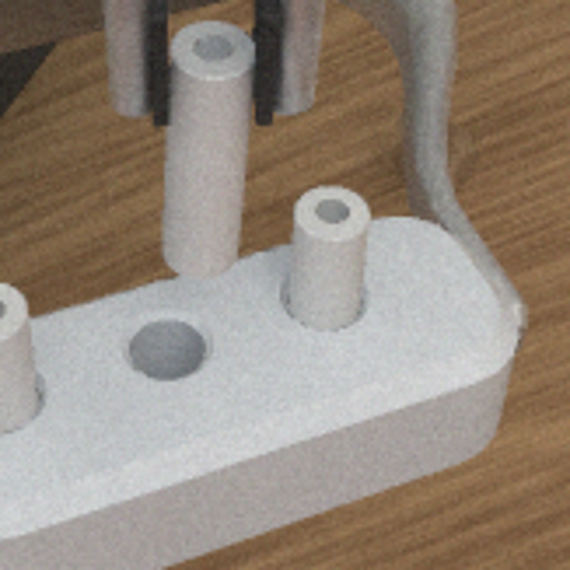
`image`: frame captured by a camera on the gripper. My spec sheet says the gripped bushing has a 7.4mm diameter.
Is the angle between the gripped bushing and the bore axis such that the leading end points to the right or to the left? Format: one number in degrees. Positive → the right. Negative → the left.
-2
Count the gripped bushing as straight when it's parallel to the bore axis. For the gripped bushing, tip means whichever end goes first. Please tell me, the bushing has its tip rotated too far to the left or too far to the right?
Too far to the left.
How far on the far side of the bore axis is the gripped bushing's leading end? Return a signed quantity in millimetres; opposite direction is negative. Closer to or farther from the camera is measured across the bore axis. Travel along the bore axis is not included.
3.4
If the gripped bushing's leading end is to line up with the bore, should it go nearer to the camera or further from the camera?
nearer
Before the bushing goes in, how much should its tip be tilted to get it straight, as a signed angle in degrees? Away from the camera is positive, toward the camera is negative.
-3°
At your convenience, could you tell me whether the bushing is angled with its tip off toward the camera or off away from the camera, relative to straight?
Away
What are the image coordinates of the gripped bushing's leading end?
(200, 249)
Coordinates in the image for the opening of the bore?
(167, 344)
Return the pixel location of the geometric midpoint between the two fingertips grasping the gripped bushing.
(210, 90)
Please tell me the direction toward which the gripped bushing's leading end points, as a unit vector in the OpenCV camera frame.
[-0.04, 0.72, 0.69]
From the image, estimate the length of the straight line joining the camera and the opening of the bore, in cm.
14.5 cm
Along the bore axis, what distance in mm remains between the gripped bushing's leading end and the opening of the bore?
10.1 mm
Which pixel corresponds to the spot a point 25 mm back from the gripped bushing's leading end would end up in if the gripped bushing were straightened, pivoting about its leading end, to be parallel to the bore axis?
(201, 49)
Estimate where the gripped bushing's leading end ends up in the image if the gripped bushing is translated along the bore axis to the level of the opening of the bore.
(199, 317)
